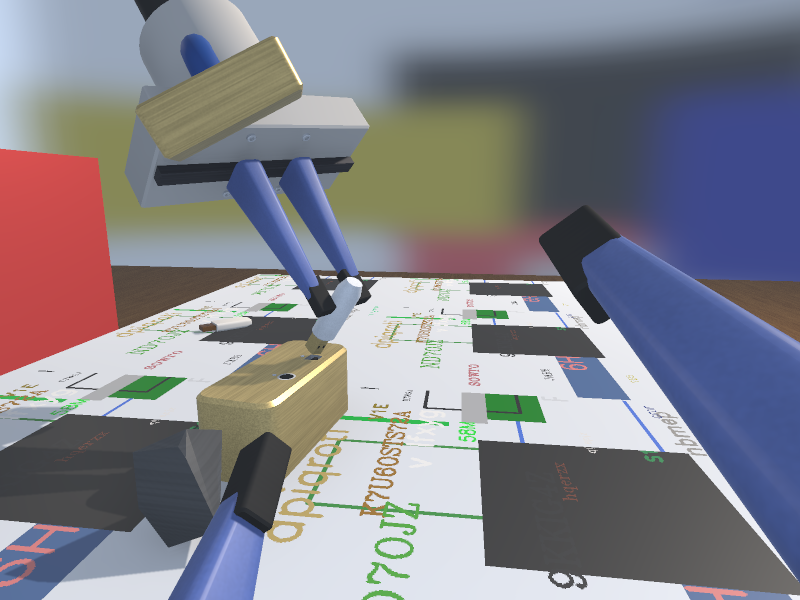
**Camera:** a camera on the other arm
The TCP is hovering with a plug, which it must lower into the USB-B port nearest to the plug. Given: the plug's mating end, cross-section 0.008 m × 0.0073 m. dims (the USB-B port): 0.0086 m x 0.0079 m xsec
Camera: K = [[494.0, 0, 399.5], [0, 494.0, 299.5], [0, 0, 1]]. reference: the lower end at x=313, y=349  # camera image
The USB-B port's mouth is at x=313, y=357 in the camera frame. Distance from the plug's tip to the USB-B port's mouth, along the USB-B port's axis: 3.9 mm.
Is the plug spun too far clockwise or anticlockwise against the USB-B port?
clockwise
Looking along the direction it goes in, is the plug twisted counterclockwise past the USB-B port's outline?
No.
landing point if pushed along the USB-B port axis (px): x=313, y=356
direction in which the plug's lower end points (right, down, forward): [-0.51, 0.75, 0.42]
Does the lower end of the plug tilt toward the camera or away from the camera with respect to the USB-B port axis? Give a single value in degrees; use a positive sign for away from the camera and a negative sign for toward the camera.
22
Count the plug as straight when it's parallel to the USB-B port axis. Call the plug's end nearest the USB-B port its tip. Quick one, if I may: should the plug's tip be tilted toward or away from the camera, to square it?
Toward
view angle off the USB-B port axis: 71°
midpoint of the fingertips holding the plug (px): x=345, y=306
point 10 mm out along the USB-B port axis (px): x=313, y=340
